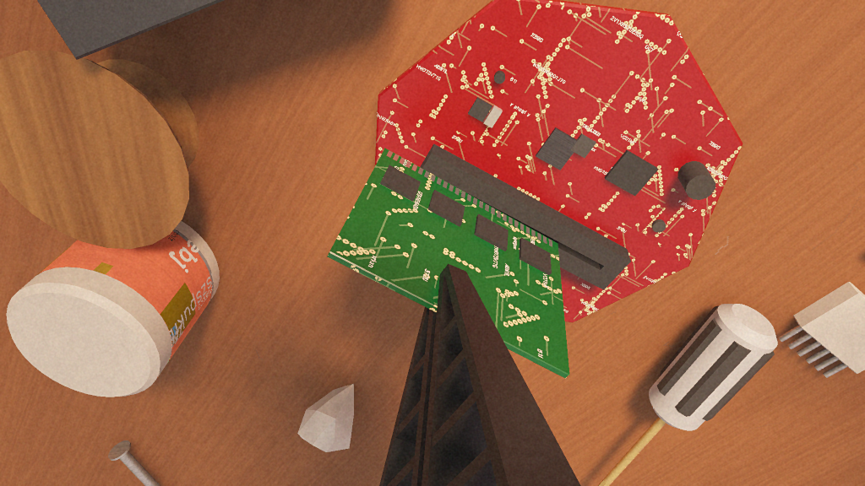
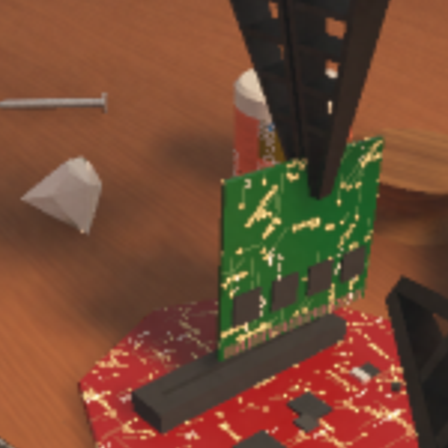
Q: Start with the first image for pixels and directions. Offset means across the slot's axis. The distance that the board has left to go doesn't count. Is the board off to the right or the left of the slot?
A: It's off to the left.
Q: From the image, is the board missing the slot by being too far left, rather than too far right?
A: Yes
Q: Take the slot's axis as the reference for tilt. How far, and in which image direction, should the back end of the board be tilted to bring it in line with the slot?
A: 1.9° to the right
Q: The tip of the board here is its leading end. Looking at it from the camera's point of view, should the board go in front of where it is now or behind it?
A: behind
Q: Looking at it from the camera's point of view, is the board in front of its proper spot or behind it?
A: front
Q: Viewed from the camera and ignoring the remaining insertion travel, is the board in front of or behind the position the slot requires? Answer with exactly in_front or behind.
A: in_front
